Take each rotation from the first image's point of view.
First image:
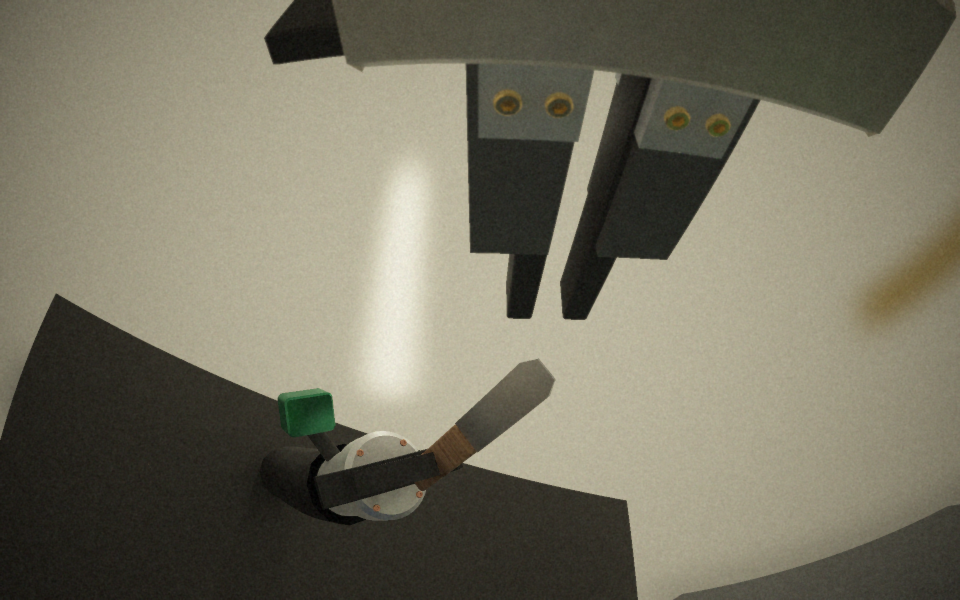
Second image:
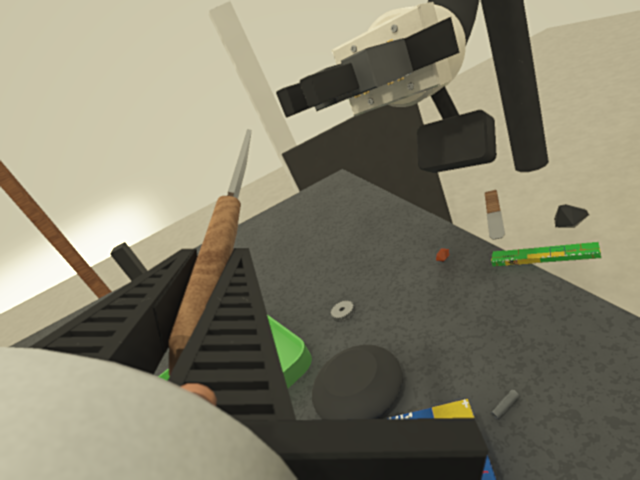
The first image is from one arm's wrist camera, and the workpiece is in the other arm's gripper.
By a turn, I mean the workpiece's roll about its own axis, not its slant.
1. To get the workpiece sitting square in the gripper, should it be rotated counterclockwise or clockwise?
Clockwise
